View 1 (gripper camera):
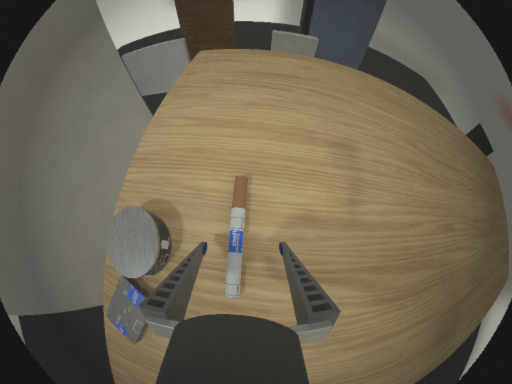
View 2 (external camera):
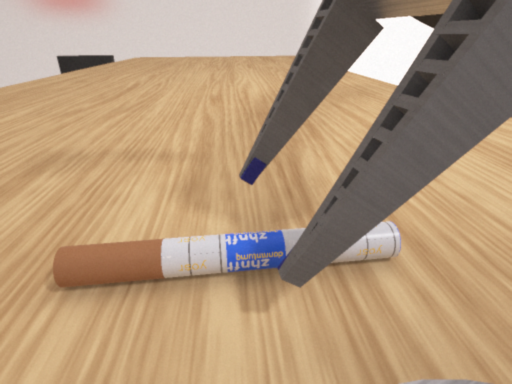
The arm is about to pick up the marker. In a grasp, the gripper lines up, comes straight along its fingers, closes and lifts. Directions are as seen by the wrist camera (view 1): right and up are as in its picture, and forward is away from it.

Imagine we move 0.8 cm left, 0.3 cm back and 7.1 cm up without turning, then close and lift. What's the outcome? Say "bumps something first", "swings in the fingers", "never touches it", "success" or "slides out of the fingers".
never touches it

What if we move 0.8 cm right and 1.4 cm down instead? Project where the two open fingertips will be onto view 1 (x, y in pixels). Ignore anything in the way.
[215, 257] and [286, 257]

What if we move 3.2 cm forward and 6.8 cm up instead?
[213, 182] and [276, 181]
